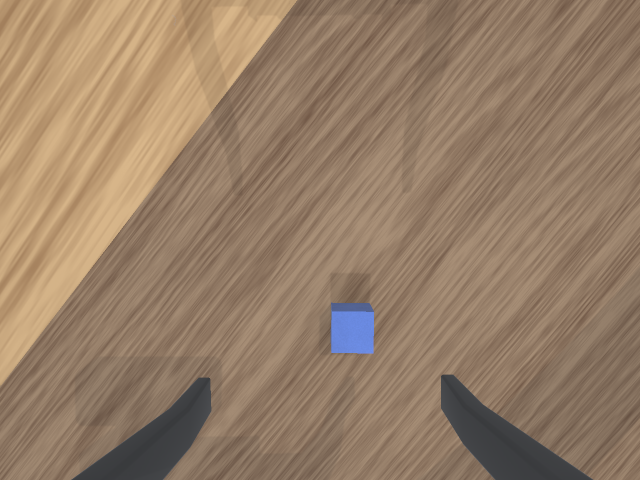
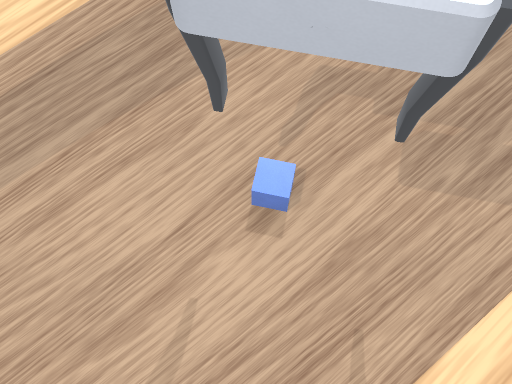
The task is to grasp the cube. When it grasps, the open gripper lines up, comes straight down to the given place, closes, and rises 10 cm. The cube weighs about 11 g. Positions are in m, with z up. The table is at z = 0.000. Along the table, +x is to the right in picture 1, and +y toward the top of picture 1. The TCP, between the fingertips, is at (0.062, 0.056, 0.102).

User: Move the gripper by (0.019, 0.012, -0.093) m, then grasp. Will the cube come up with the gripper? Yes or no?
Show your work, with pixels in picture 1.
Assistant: Open fingertips: (284, 307) and (430, 305)
Their height above the table: 0.009 m
Way in: clear.
The fingers overlap it by 0.014 m from their tips.
Width at the pads: 0.022 m
Once gripped, the pads press on it head-on.
Weight: about 11 g
Center of mass: (351, 326), 0.010 m horizontally from the middle of where it's gripped
The pads can hold that.
Answer: Yes

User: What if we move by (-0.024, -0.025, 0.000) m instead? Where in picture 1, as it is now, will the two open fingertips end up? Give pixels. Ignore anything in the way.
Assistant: (146, 461) and (374, 458)

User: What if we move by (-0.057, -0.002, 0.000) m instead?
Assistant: (54, 401) and (283, 398)

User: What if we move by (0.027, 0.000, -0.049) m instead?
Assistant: (292, 352) and (468, 349)

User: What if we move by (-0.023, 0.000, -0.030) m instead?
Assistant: (174, 366) and (367, 363)

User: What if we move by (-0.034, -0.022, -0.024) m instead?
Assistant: (146, 422) and (344, 419)

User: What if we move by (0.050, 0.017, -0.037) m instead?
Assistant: (343, 324) and (531, 322)

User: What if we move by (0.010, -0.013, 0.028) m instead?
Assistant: (219, 475) and (497, 472)
